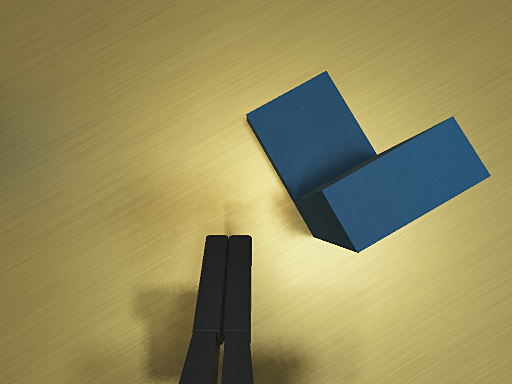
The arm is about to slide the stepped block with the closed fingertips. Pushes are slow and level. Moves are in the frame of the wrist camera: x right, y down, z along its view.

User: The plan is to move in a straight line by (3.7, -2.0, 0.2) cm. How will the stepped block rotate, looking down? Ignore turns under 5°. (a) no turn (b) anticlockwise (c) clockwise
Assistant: a

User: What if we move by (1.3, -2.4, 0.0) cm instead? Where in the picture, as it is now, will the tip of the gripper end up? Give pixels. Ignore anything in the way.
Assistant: (262, 184)

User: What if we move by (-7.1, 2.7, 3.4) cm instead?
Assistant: (96, 285)
